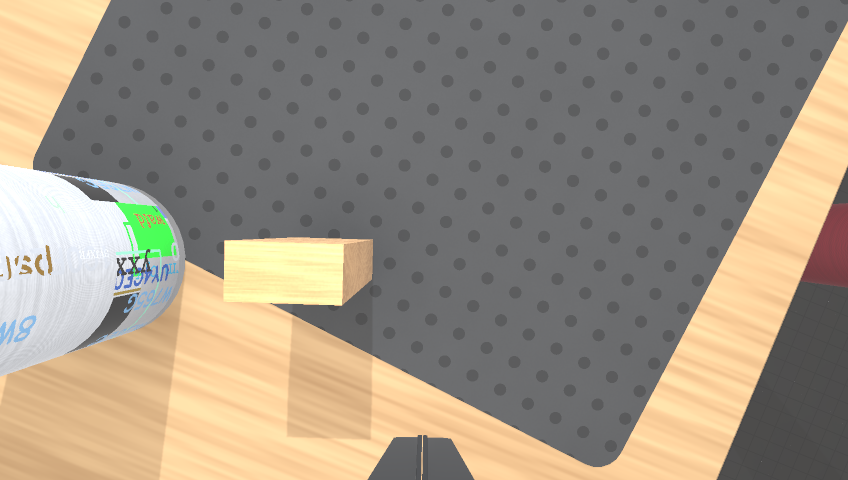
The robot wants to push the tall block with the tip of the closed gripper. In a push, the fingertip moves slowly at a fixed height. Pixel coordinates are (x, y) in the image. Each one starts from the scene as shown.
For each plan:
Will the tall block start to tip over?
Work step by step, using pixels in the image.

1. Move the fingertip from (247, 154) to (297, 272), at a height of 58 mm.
Center of mass: (314, 264)
The push is 58 mm up, and the edge of the base is 10 mm past the center of mass.
Tipping takes table friction over about 0.2, and most tables have more.
Answer: Yes

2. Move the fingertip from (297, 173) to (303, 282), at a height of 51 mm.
Center of mass: (314, 264)
The push is 51 mm up, and the edge of the base is 9 mm past the center of mass.
Tipping takes table friction over about 0.2, and most tables have more.
Answer: Yes
